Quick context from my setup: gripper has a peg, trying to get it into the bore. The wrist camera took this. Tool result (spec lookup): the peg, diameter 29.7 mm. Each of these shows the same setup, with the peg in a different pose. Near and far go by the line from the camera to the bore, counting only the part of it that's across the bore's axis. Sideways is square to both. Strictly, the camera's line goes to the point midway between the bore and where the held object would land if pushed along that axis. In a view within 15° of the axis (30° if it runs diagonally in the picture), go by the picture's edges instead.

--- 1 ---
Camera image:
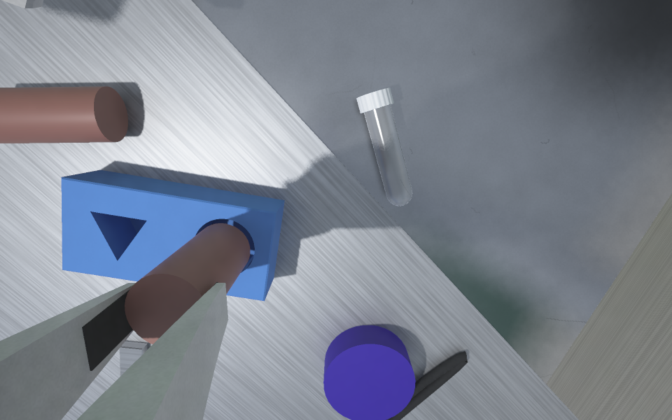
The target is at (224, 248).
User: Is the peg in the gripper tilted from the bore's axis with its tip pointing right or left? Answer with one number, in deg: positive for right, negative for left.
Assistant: 0

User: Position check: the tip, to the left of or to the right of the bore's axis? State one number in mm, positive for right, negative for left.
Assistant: 0

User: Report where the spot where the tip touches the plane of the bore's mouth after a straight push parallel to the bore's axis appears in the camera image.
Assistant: (224, 248)

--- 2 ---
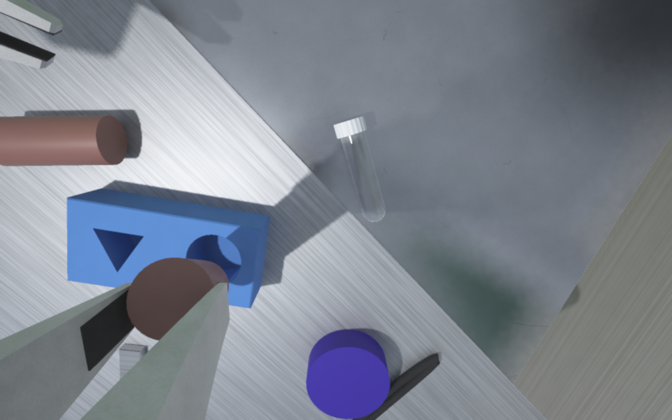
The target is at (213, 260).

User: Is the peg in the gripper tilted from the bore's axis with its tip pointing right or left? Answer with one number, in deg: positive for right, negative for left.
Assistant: -12

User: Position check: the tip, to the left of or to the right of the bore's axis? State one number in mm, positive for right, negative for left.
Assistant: 1

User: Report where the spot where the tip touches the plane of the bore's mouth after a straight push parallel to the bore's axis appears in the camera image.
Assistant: (215, 269)

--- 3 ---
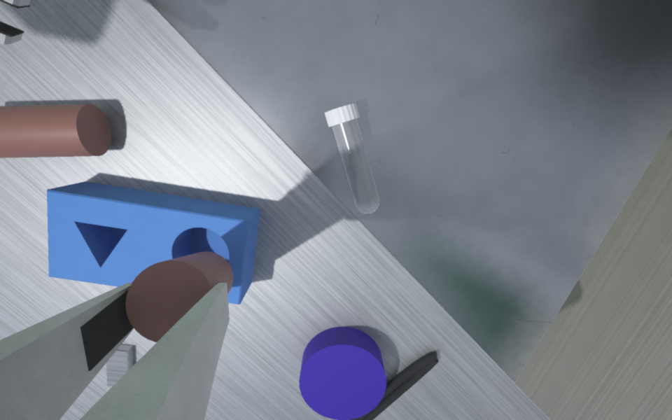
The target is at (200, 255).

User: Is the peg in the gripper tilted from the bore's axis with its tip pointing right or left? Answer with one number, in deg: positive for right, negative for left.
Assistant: -10

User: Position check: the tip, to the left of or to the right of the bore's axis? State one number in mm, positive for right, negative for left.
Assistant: 8

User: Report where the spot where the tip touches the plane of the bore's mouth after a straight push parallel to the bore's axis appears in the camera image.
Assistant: (214, 267)

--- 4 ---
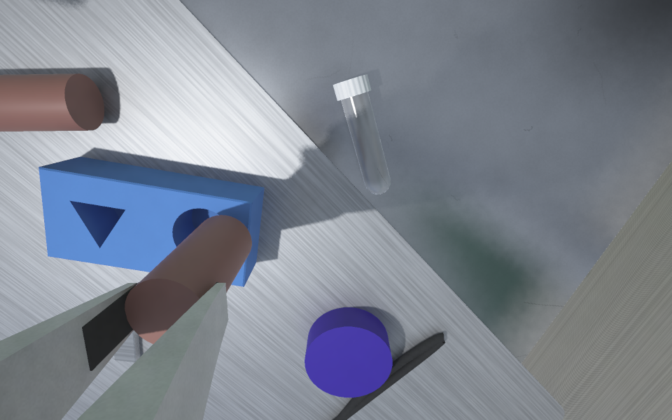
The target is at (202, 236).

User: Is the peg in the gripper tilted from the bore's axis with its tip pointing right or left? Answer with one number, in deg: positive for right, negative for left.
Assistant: 0

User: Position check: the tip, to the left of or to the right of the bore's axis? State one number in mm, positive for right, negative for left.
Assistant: 15

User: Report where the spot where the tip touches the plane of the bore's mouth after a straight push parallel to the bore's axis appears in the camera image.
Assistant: (228, 235)

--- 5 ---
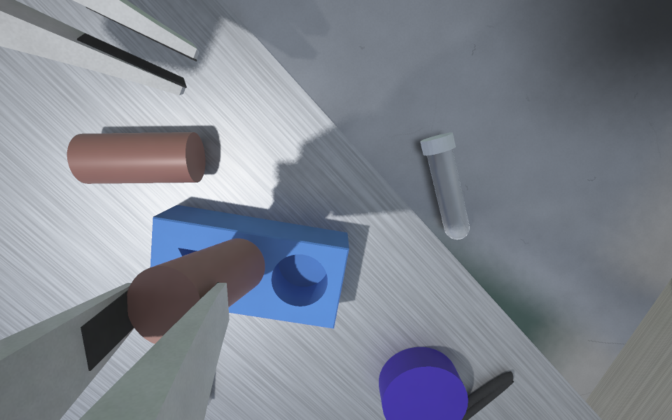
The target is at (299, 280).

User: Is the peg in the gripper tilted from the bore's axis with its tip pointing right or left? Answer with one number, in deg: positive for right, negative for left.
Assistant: 11

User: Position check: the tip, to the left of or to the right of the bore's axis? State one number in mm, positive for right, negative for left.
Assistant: -35

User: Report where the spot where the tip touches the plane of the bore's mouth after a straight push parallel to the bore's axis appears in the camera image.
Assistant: (245, 256)
